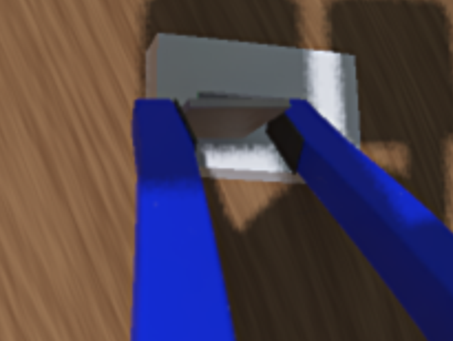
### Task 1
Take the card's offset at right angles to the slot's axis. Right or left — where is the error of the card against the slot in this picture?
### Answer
Left
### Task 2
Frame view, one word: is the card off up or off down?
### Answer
down
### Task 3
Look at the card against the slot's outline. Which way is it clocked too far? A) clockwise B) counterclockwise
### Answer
B
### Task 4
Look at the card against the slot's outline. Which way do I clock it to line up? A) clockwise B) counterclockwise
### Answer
A
